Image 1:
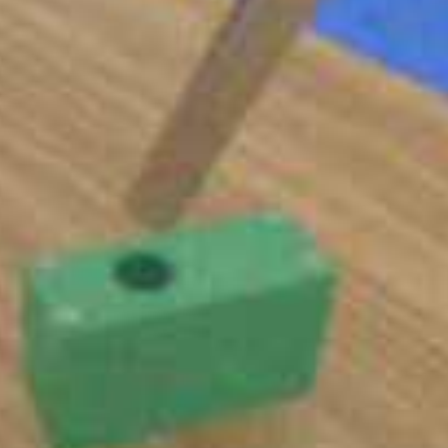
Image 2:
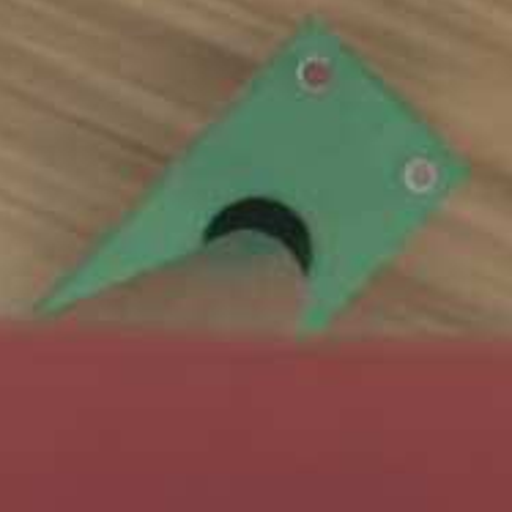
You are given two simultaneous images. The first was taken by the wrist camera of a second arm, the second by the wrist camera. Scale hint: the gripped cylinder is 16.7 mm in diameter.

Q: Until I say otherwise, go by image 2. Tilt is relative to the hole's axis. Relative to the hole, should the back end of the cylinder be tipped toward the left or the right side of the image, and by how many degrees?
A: Toward the right side, 22 degrees
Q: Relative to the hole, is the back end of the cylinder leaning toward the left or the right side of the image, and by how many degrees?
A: Toward the left side, 22 degrees
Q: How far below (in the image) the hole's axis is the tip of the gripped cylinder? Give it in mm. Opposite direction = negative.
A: 0.4
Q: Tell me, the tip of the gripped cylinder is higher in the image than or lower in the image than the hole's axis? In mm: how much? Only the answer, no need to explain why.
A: Lower, 0.4 mm
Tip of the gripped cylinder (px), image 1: [150, 208]
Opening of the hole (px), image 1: [144, 269]
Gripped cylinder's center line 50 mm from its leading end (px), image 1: [235, 69]
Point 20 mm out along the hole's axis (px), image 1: [149, 212]
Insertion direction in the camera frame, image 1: [-0.06, 0.78, 0.62]
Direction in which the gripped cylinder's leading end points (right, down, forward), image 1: [-0.39, 0.62, 0.69]
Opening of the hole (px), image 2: [255, 254]
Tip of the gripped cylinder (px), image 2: [250, 288]
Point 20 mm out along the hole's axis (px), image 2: [251, 284]
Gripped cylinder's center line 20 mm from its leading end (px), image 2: [186, 322]
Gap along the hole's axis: 21.0 mm
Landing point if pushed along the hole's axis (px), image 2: [254, 257]
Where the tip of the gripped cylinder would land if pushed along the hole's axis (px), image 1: [145, 268]
